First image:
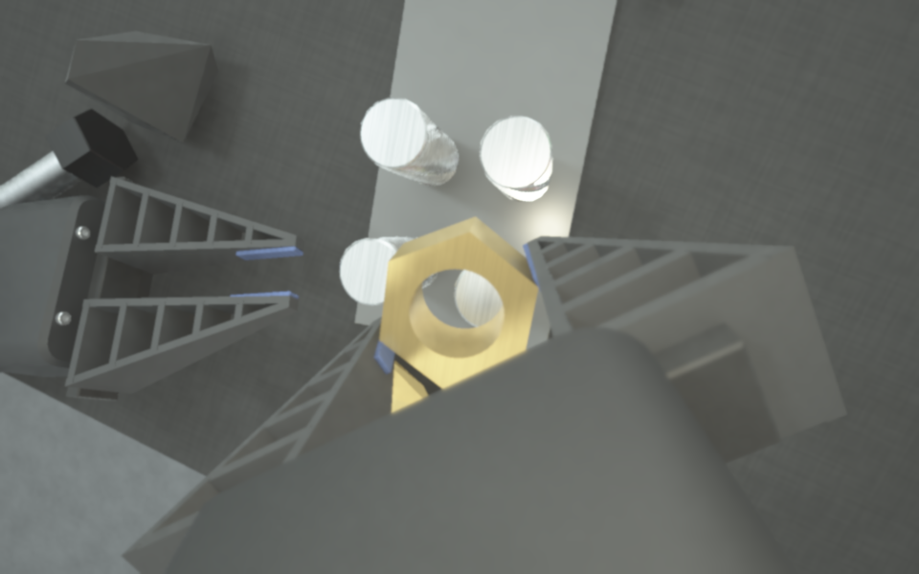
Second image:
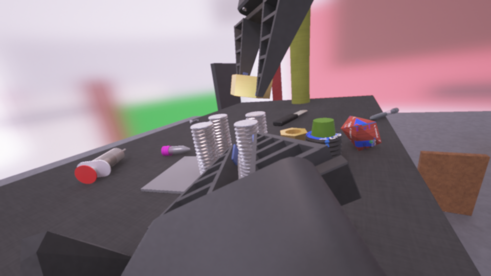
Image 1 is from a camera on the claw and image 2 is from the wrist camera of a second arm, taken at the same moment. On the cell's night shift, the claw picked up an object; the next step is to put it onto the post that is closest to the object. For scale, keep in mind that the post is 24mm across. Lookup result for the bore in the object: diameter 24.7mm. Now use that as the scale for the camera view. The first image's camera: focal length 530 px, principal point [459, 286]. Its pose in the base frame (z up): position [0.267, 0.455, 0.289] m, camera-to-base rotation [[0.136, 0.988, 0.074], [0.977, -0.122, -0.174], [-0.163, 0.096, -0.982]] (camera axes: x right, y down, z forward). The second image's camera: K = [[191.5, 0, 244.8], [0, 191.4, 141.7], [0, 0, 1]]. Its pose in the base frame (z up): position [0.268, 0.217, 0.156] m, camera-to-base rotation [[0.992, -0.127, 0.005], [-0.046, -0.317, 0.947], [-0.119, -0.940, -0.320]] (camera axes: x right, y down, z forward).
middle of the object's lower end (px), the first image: [463, 289]
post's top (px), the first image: [488, 295]
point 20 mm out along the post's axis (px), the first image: [480, 303]
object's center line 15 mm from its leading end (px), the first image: [458, 307]
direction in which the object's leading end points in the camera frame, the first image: [0.10, -0.31, 0.94]
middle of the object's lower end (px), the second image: [249, 96]
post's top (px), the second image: [255, 113]
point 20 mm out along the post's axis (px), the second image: [253, 95]
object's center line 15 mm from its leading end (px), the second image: [251, 82]
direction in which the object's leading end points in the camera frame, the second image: [-0.11, 0.95, 0.28]
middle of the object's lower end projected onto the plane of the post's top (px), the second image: [251, 114]
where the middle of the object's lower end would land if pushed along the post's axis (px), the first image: [473, 283]
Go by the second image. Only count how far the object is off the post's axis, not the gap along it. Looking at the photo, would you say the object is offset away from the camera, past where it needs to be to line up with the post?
No
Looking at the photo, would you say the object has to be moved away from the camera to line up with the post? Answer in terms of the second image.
Yes
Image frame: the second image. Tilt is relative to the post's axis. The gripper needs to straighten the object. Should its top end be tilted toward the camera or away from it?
toward
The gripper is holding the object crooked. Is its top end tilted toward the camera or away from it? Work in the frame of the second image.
away
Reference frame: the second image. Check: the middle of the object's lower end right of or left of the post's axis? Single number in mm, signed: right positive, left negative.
-4
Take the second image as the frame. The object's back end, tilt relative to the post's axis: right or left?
right
